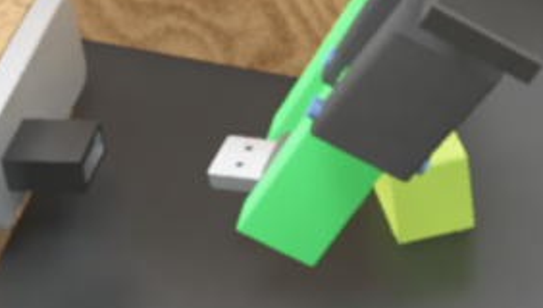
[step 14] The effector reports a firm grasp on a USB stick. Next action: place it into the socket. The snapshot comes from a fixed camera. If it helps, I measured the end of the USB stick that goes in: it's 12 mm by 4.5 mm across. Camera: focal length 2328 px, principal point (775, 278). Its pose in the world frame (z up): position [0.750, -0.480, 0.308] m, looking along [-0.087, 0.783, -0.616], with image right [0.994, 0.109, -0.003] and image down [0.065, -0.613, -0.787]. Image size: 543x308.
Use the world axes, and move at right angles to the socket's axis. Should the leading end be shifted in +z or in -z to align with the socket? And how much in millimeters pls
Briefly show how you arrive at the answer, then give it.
Move down in the image ≈ -0.4 mm, along [0.03, -0.58, -0.81]
Move away from the camera ≈ 11.1 mm, along [-0.05, 0.81, -0.58]
z: -0.4 × -0.81 + 11.1 × -0.58 = -6.1 mm
=> -z, 6.1 mm
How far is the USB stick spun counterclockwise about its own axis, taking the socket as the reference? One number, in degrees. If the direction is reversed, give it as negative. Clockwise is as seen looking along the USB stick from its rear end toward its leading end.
5
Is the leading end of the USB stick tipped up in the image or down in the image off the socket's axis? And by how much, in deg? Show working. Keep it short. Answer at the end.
Leading end at (220, 161)
10 mm back along its center line: (265, 167)
If it were straight, that would be at (267, 163)
The difference has a component of 4.0 px down in the image
At about 4.81 px/mm, that's 4.0 / 4.81 = 0.8 mm
Its rear end leans asin(0.8 / 10) = 5° that way, so its leading end points up in the image
=> up, 5 degrees
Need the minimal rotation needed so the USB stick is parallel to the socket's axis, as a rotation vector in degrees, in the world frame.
[0, 0, 8]
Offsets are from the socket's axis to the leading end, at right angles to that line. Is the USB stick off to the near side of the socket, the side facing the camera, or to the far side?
near
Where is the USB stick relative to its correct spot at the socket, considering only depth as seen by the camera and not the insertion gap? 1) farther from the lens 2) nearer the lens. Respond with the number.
2
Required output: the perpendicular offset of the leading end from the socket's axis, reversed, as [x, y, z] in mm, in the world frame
[-0.5, 9.3, -6.2]
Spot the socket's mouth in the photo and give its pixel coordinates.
(93, 156)
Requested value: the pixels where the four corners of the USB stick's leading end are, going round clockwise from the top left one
(228, 135), (232, 152), (211, 188), (207, 171)
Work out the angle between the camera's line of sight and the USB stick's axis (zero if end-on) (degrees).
68 degrees
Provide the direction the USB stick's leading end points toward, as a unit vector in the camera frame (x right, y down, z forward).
[-0.98, -0.12, 0.15]
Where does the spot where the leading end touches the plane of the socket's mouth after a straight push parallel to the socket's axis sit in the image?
(75, 157)
